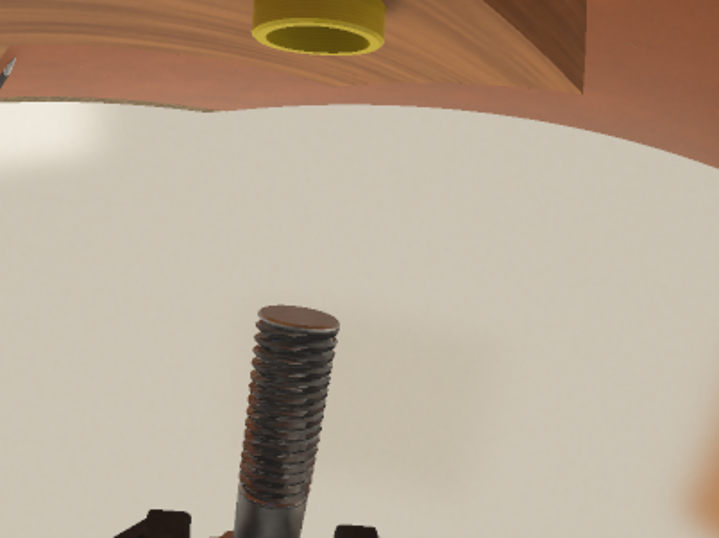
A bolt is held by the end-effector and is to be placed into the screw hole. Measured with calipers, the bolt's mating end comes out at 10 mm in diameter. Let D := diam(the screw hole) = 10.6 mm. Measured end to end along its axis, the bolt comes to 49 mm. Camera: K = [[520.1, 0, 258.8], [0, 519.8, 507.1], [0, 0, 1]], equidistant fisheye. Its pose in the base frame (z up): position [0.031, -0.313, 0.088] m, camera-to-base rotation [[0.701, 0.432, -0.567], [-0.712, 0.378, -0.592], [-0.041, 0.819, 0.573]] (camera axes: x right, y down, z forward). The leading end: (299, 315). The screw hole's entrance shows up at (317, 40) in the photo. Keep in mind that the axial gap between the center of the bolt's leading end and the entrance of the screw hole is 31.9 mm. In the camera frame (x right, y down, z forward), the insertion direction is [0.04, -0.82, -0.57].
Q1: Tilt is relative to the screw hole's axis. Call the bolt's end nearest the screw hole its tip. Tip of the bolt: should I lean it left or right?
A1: Left.

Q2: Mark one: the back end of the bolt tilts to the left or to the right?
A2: left

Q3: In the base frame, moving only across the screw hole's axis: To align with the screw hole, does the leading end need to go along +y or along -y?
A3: +y

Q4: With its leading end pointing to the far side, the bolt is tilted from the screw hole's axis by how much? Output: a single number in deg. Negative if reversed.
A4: 0

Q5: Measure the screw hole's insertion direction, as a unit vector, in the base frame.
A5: [0.00, 0.00, -1.00]

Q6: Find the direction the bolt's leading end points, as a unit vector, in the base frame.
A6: [0.05, -0.04, -1.00]

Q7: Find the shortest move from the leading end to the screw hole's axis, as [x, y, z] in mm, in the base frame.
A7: [1.2, 1.1, 0.0]

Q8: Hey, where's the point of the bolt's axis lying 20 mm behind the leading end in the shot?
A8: (277, 462)

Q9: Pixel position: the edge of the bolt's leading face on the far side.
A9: (299, 306)

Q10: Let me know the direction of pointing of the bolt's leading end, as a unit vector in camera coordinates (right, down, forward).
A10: [0.11, -0.81, -0.58]

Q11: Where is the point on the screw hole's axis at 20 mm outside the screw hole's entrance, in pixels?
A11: (307, 214)

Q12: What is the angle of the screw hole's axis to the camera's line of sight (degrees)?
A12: 73

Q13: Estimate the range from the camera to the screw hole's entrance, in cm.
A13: 6.1 cm

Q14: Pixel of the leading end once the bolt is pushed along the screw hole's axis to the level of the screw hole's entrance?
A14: (316, 44)

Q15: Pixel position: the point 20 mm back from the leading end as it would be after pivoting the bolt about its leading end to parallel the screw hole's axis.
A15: (287, 463)

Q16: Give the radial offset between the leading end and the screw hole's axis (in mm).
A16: 1.6

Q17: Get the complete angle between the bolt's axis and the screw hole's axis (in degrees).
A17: 4
